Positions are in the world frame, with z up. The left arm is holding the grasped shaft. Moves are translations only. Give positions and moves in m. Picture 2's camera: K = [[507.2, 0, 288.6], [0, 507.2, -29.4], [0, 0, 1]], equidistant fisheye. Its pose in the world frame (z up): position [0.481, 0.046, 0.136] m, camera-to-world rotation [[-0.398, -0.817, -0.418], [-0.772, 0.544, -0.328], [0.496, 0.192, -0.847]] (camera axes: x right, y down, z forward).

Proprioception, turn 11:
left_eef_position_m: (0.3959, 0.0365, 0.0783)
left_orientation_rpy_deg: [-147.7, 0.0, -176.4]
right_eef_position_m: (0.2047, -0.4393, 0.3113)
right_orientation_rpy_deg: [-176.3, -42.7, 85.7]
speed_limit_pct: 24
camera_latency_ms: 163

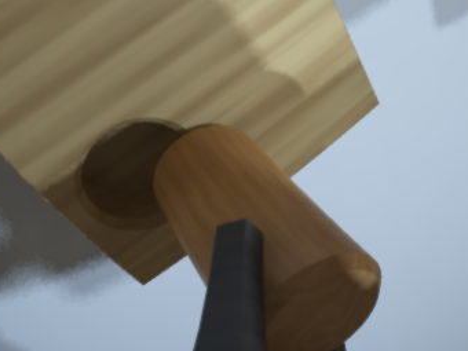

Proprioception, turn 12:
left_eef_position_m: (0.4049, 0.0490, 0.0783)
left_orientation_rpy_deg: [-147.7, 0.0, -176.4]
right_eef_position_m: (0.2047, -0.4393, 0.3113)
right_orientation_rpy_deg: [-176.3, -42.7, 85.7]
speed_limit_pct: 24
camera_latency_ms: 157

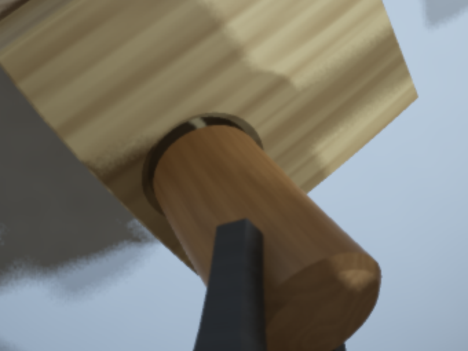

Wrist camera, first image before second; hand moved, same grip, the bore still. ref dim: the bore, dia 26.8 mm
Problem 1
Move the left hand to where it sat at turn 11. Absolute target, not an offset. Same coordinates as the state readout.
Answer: (0.3959, 0.0365, 0.0783)
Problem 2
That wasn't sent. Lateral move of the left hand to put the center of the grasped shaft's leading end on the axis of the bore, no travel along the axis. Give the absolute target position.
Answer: (0.4049, 0.0490, 0.0783)
